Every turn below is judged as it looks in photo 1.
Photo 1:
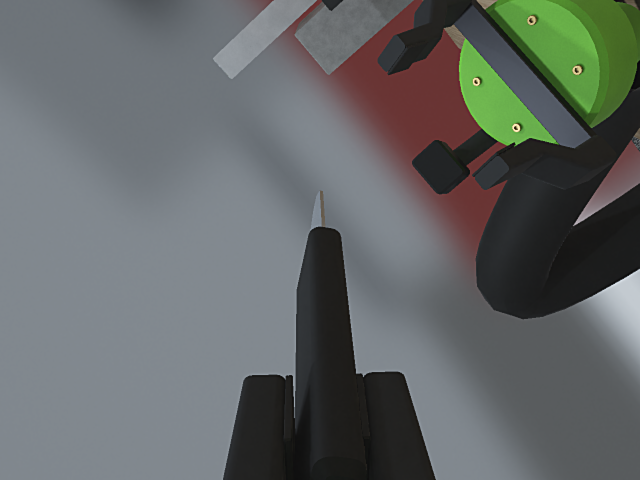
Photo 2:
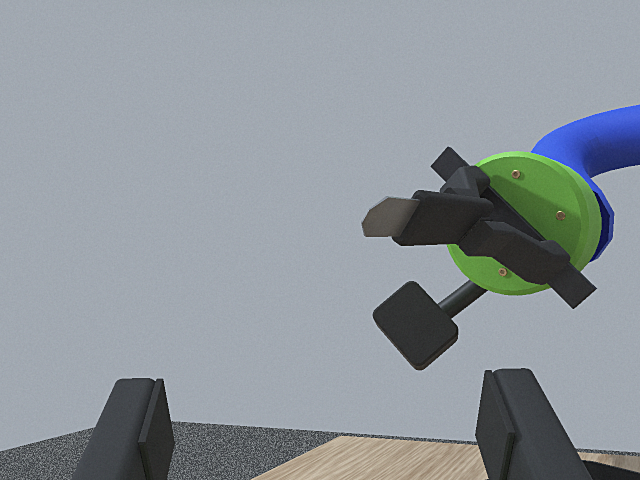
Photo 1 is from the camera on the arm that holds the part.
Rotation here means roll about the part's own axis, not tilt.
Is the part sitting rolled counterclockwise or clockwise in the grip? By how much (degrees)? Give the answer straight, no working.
12.0° clockwise

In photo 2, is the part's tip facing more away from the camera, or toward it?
toward
